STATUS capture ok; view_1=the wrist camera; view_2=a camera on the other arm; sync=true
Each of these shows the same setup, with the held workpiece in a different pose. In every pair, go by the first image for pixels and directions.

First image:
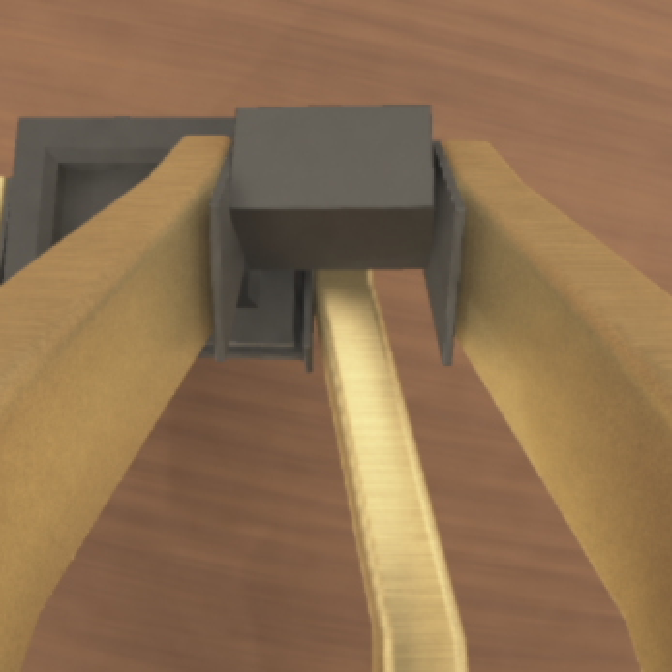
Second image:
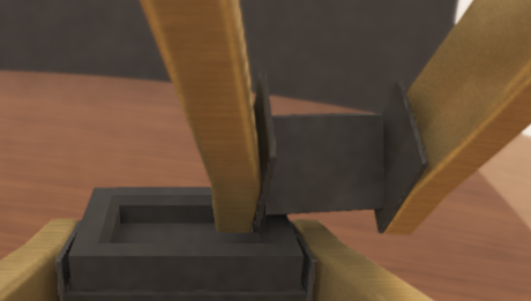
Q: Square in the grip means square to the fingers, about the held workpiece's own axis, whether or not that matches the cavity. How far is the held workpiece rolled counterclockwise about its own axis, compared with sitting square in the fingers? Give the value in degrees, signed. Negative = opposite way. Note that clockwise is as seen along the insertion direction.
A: -1

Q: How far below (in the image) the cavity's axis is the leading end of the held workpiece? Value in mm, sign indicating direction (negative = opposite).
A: 0.2
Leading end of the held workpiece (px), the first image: (339, 222)
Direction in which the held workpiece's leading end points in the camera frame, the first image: [0.06, 0.43, 0.90]

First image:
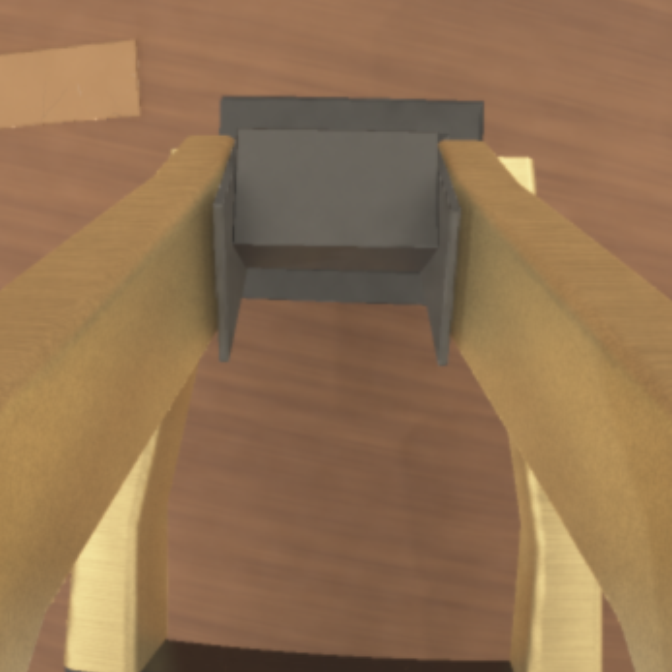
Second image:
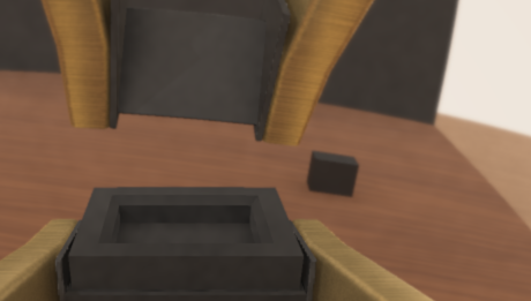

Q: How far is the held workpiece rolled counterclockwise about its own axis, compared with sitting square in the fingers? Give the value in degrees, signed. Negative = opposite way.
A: 0

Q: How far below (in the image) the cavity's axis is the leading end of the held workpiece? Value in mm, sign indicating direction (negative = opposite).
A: 2.3
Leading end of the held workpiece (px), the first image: (334, 219)
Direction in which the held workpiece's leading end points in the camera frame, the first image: [-0.01, 0.20, 0.98]
